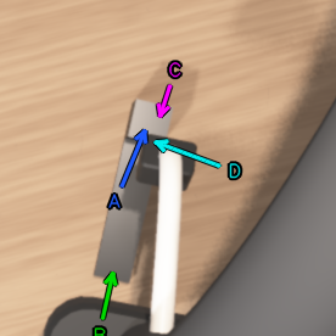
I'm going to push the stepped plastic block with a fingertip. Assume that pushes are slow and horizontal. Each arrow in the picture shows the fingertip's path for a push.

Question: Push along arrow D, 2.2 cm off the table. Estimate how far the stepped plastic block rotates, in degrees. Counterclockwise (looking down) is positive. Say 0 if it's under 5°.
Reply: 12
